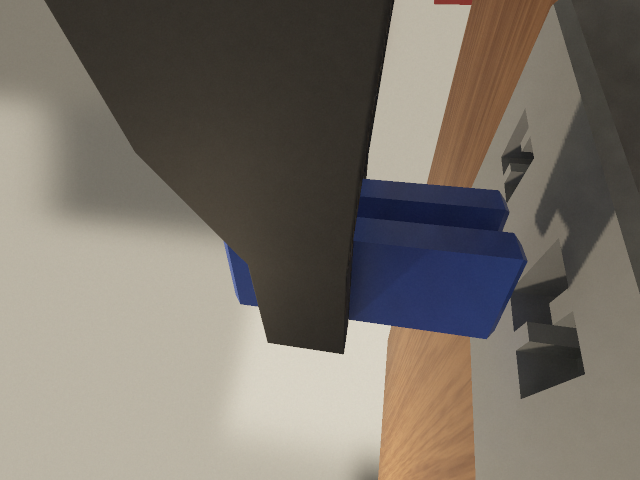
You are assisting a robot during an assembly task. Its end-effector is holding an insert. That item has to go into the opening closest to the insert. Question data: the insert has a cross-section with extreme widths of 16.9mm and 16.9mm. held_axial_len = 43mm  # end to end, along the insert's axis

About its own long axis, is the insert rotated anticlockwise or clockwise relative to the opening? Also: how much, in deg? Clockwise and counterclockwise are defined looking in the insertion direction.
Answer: Anticlockwise, 19.2 degrees
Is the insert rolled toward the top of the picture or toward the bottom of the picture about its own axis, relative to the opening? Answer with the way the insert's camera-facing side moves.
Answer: Up
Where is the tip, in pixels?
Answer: (500, 264)
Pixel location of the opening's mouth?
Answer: (538, 323)
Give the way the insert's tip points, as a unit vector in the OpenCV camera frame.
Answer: [0.98, 0.11, -0.15]
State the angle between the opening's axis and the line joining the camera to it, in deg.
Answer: 66.9 degrees
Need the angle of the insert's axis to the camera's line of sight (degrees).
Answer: 72.1 degrees
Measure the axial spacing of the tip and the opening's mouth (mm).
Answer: 6.3 mm
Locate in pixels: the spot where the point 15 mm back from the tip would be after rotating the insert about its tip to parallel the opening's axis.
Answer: (404, 253)
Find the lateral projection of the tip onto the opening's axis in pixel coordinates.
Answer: (495, 317)
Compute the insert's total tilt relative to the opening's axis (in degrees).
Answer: 0.1 degrees
